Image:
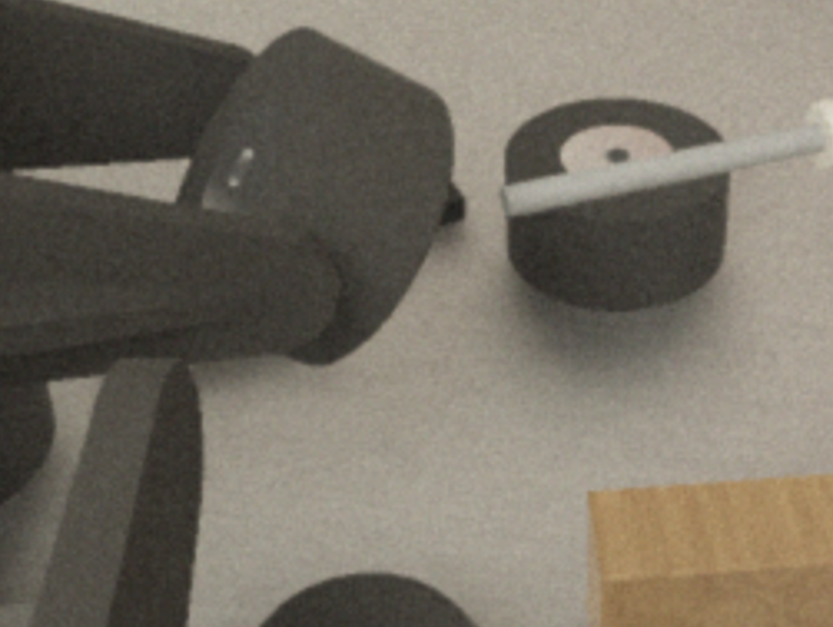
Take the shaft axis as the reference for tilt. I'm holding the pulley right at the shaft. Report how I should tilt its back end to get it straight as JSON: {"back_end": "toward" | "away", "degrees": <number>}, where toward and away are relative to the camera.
{"back_end": "away", "degrees": 20.3}
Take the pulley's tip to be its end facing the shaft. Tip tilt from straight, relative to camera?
20.3° away from the camera.
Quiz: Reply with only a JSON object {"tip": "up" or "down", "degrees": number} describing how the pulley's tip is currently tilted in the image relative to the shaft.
{"tip": "down", "degrees": 32.2}
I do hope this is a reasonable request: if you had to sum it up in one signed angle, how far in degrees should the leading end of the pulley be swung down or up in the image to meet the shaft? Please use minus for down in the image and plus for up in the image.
+32.2°
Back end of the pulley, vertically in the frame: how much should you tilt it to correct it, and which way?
32.2°, down
